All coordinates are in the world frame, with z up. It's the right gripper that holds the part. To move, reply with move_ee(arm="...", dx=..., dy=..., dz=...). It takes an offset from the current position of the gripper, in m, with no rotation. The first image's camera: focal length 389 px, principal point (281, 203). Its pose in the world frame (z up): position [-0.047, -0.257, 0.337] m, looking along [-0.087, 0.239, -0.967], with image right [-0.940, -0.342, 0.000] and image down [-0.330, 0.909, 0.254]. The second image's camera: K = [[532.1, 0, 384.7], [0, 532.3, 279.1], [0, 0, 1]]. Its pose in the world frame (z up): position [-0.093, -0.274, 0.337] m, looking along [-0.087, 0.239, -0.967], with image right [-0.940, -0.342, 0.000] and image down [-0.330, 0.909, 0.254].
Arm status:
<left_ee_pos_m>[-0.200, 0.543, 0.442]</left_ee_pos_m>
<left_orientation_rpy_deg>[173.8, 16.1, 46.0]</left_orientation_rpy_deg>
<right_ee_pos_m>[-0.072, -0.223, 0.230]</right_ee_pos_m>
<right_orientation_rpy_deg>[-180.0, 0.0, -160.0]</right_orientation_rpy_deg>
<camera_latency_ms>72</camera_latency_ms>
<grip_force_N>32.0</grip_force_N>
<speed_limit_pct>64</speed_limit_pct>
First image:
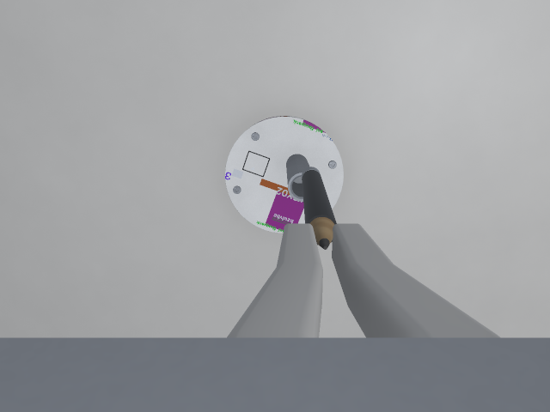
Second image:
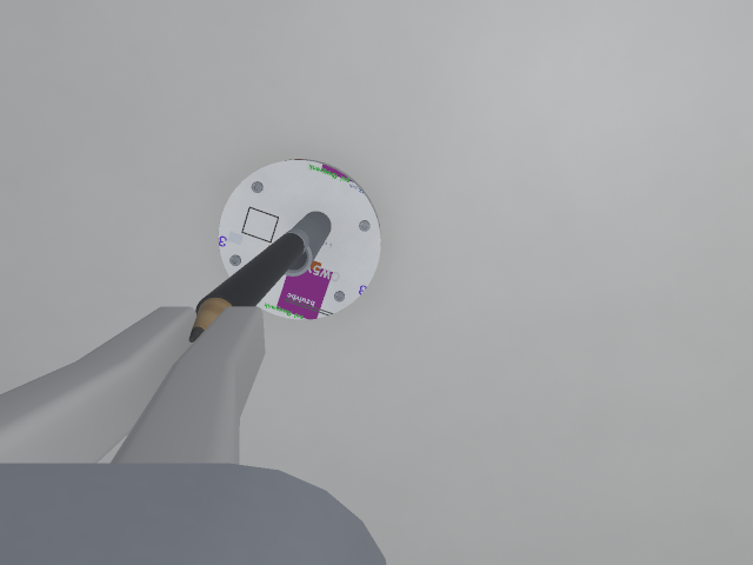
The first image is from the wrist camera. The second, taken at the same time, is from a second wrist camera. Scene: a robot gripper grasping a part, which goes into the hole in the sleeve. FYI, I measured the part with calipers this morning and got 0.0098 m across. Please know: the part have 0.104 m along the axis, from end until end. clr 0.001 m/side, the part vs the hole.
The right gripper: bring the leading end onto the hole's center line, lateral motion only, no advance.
move_ee(arm="right", dx=0.001, dy=0.009, dz=0.000)
